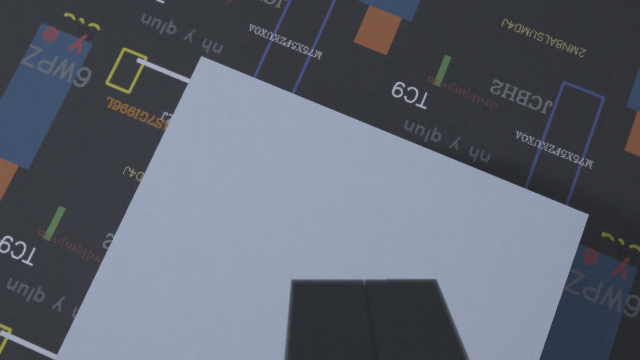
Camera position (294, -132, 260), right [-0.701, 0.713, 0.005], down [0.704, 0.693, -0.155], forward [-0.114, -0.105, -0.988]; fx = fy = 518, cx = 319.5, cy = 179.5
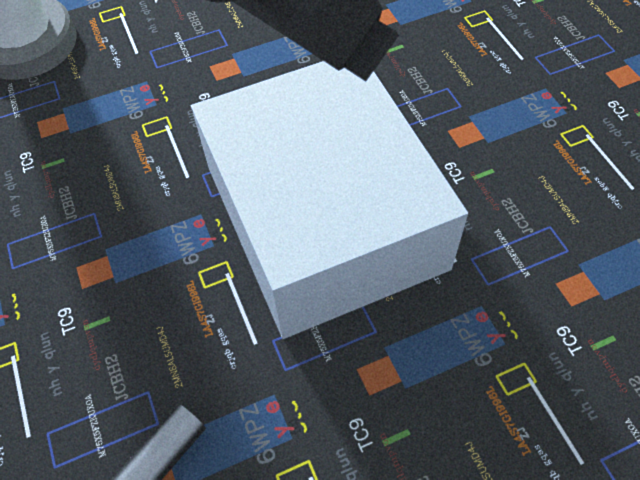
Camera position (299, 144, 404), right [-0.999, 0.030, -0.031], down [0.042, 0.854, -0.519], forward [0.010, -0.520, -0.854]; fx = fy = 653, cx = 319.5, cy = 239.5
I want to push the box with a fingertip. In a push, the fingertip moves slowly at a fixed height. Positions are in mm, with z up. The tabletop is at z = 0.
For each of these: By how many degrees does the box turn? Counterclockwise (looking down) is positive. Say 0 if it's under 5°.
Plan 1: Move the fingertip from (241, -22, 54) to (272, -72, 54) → 0
